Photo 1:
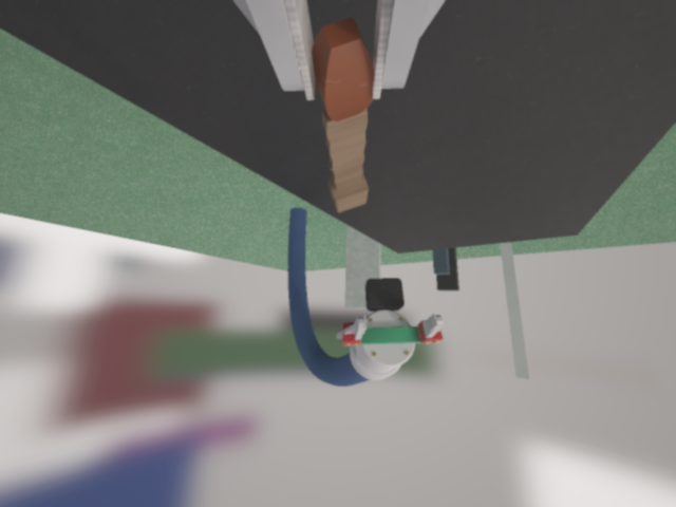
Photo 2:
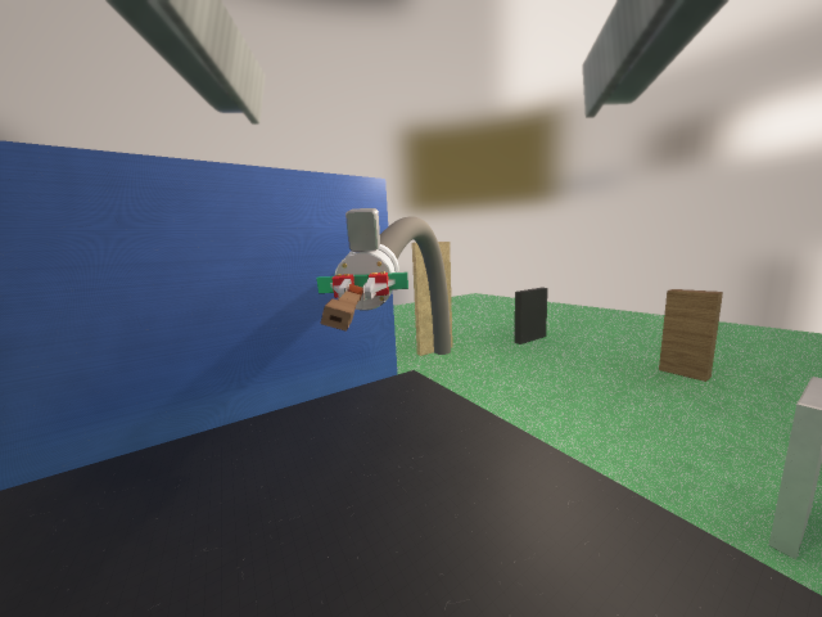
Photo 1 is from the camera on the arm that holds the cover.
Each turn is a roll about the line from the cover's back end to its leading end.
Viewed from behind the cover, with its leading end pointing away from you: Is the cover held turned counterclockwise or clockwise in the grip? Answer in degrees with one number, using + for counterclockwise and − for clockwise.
20
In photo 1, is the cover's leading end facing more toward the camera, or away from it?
away
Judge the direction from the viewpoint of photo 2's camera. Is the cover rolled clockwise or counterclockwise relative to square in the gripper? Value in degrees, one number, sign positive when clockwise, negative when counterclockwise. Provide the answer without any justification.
20
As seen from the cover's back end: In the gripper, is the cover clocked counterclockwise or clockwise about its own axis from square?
counterclockwise
